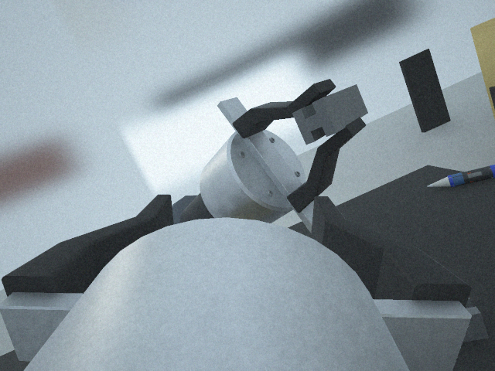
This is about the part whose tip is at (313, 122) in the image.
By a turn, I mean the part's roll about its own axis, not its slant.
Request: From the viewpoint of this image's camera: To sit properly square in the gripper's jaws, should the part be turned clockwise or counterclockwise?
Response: Counterclockwise
